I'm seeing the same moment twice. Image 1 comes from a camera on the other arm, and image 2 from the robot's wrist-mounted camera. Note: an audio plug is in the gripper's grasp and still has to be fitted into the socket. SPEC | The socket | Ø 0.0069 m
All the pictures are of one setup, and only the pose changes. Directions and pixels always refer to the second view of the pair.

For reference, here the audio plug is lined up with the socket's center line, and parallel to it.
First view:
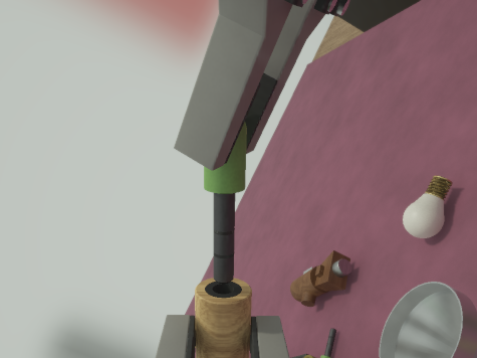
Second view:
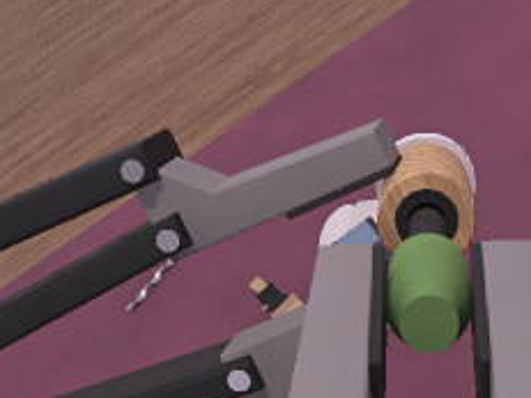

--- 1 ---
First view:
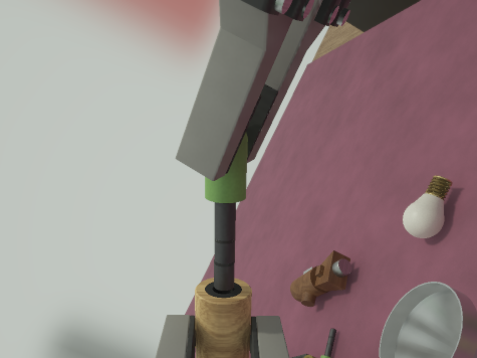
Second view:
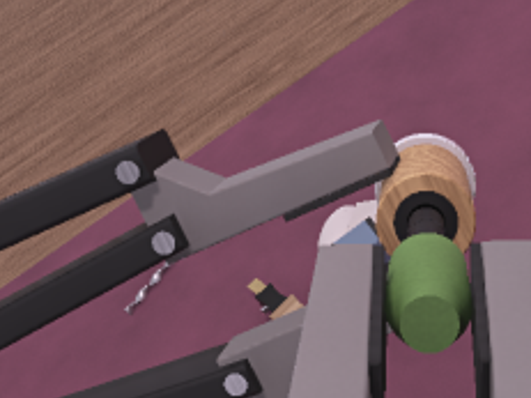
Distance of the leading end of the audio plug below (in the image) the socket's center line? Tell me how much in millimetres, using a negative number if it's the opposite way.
0.2
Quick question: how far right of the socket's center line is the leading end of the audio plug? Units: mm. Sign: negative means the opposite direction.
0.0
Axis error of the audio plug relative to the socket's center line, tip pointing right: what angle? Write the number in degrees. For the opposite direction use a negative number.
0
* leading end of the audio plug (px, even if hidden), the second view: [426, 223]
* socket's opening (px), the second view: [426, 222]
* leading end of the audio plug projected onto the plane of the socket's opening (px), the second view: [426, 223]

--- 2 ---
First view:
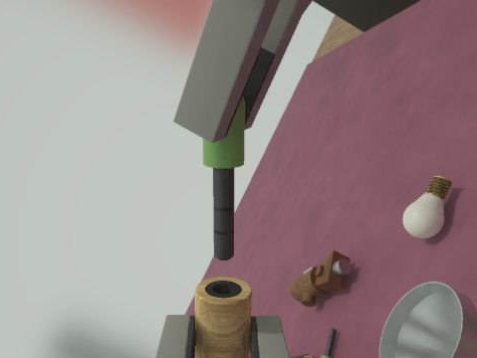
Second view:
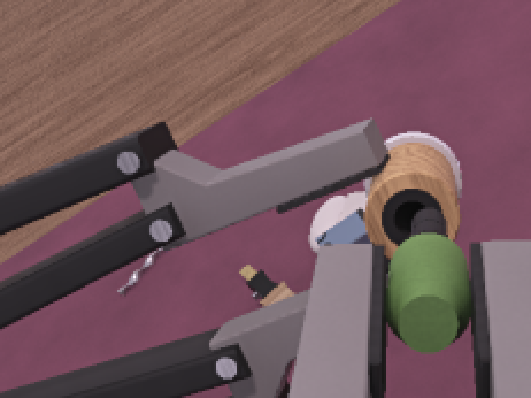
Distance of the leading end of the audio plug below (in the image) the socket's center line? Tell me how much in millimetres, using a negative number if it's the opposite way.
-1.3
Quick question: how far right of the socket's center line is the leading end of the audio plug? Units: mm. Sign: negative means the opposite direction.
3.1
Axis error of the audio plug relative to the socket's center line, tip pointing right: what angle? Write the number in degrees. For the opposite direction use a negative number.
1
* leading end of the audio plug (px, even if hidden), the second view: [429, 224]
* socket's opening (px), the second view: [412, 218]
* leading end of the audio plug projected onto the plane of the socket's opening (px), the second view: [428, 211]

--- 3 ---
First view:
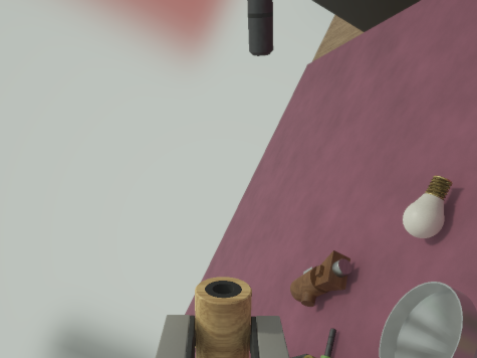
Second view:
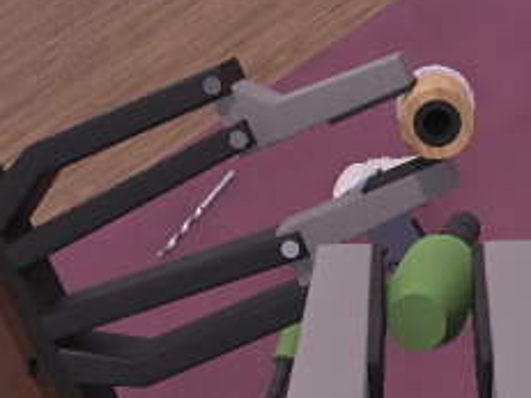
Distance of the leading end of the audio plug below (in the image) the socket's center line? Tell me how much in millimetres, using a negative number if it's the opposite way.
8.4
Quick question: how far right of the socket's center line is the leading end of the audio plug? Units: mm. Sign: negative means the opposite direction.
3.7
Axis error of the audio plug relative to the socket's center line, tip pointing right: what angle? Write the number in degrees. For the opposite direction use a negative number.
9
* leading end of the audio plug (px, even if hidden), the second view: [463, 227]
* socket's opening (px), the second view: [437, 123]
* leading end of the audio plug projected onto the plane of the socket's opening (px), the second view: [452, 158]

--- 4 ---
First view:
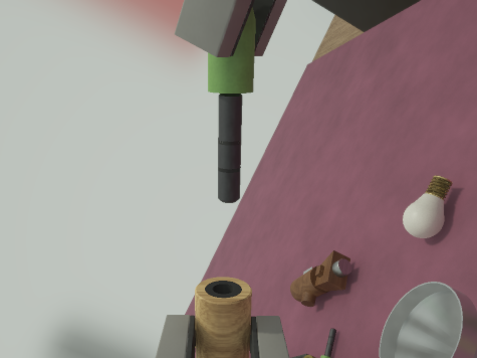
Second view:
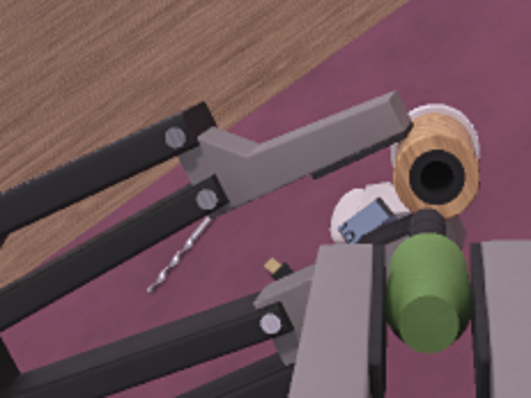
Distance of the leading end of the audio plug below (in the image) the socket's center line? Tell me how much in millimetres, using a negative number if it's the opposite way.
2.4
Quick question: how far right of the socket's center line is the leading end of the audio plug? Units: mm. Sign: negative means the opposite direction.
-2.1
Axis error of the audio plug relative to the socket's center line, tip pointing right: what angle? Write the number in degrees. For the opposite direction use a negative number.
0
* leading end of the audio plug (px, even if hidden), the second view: [427, 223]
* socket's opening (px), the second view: [436, 177]
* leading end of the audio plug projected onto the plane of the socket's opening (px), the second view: [426, 188]

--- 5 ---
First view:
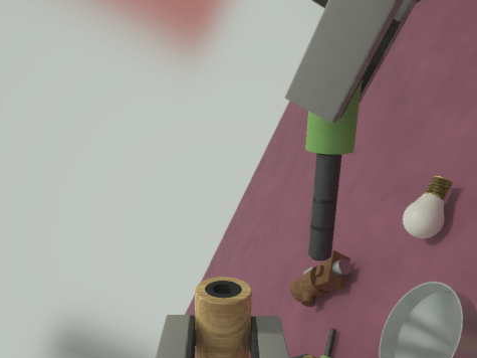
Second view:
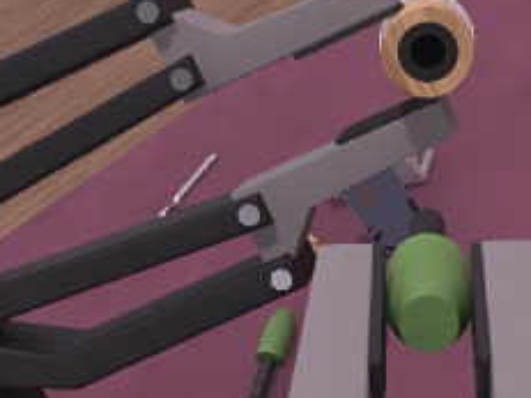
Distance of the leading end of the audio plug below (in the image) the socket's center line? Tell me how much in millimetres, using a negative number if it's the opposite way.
29.5
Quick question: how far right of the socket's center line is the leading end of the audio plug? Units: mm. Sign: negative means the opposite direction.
-0.3
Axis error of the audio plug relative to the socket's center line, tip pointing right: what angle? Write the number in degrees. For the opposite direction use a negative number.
0
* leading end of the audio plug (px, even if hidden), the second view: [426, 224]
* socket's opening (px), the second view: [427, 52]
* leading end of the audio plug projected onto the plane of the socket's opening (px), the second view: [426, 203]
